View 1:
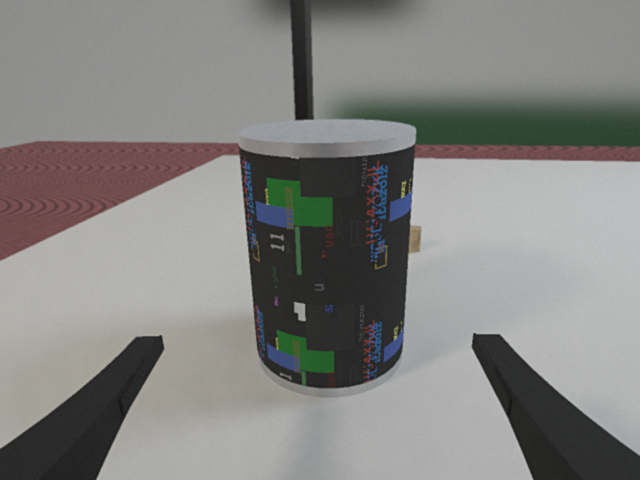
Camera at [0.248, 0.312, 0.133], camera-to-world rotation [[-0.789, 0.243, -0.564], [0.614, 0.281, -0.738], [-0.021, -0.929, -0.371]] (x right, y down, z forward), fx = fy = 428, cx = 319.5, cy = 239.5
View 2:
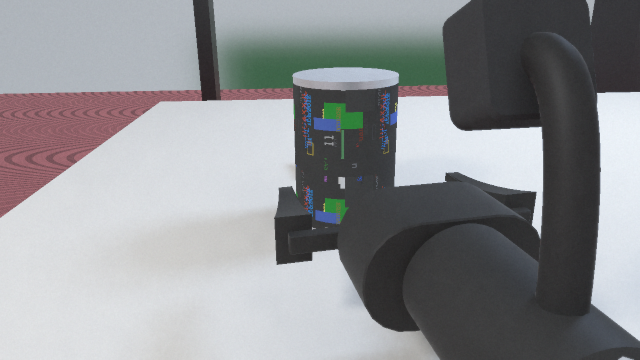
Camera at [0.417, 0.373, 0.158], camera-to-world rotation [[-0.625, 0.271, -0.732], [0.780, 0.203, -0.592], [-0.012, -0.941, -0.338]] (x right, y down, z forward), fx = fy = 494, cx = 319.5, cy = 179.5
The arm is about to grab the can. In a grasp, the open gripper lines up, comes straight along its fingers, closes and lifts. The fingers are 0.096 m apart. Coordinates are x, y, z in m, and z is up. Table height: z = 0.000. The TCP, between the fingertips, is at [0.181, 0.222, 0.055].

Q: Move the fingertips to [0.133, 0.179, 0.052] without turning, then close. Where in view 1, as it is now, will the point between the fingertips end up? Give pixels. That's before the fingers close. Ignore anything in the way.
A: [343, 264]

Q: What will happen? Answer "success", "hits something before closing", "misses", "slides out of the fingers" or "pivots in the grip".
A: success

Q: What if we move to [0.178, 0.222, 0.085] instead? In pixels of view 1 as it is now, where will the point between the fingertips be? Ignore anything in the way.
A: [321, 251]

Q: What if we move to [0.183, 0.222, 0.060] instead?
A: [311, 328]
